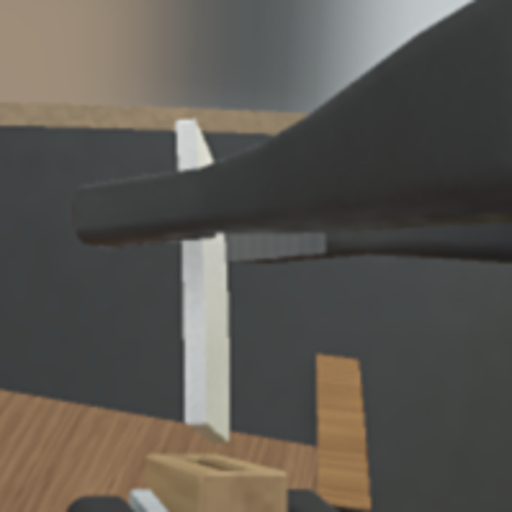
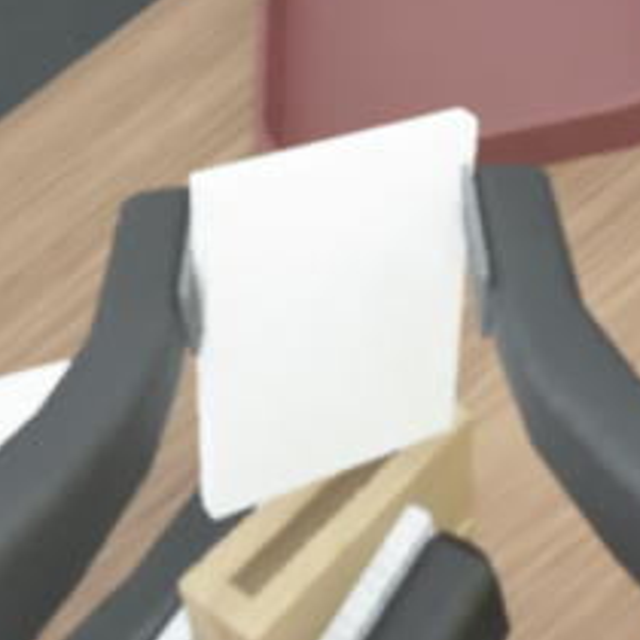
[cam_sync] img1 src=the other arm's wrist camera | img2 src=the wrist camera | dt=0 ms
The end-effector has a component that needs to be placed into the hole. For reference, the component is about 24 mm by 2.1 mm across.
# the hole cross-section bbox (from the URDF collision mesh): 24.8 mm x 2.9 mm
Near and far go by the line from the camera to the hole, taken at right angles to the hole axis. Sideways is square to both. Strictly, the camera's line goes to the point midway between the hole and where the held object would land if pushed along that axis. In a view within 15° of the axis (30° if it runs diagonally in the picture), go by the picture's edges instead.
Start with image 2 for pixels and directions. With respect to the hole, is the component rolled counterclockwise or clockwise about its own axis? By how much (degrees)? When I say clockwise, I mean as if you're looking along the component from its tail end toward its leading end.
clockwise, 20.0°

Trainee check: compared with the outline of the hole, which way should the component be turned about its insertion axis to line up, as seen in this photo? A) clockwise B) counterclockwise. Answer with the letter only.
B

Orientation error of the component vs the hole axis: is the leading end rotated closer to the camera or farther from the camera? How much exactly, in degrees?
closer, 5.1°

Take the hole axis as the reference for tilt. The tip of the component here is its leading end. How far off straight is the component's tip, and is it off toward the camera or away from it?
5.1°, toward the camera

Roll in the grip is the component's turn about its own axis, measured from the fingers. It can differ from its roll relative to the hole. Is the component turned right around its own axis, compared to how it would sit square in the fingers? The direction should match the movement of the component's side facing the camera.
yes

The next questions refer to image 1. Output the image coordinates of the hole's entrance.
x=209, y=462

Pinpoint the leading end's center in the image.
x=209, y=434

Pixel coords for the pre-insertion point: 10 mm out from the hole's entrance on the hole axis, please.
x=210, y=370

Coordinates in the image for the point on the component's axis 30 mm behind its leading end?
x=202, y=171

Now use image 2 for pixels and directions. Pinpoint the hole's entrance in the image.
x=333, y=490

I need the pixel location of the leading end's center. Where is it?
x=332, y=465

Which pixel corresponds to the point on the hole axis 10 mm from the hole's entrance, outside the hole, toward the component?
x=324, y=410

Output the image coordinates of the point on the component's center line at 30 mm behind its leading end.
x=339, y=167

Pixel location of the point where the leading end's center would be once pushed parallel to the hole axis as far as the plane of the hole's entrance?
x=335, y=488

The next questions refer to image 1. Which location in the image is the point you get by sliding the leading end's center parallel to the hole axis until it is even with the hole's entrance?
x=208, y=462
